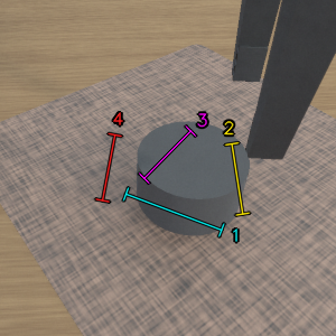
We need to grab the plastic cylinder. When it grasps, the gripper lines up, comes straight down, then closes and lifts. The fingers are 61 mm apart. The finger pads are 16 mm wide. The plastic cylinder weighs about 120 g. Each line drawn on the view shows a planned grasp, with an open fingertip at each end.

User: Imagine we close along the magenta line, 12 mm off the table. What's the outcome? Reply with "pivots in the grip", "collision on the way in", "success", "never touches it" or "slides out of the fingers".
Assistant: collision on the way in
